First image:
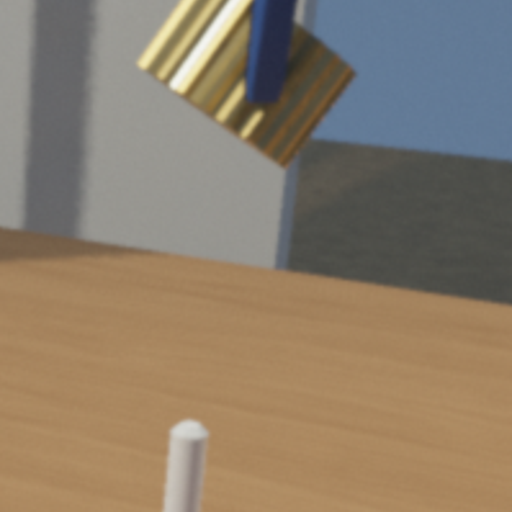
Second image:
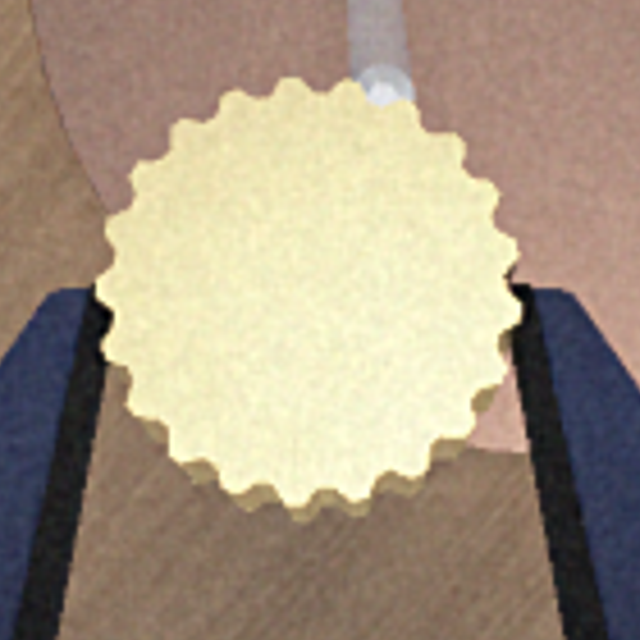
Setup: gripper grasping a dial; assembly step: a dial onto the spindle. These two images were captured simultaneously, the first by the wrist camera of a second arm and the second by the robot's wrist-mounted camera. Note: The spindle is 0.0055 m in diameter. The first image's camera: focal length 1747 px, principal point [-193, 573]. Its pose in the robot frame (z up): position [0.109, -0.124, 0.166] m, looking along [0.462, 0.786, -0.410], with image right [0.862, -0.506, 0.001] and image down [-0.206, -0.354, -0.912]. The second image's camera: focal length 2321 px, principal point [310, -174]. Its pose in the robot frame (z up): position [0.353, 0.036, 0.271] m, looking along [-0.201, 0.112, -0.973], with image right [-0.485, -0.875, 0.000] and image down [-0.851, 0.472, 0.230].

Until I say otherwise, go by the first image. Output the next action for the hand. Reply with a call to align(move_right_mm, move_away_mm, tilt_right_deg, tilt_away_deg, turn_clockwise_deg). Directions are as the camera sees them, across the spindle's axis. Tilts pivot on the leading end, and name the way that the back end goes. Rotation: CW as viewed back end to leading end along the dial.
align(1.3, -6.0, -32, -11, 0)
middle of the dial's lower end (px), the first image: [211, 116]
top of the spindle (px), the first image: [190, 424]
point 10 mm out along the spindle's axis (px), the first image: [196, 361]
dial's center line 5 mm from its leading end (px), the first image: [232, 87]
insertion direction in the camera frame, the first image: [0.00, 0.91, 0.41]
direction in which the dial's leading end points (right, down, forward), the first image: [-0.55, 0.77, 0.31]
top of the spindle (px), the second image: [382, 99]
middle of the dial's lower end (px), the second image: [313, 321]
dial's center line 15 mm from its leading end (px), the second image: [308, 286]
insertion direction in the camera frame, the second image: [0.00, -0.23, 0.97]
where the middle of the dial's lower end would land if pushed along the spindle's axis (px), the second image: [313, 96]
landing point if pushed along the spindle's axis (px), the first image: [183, 411]
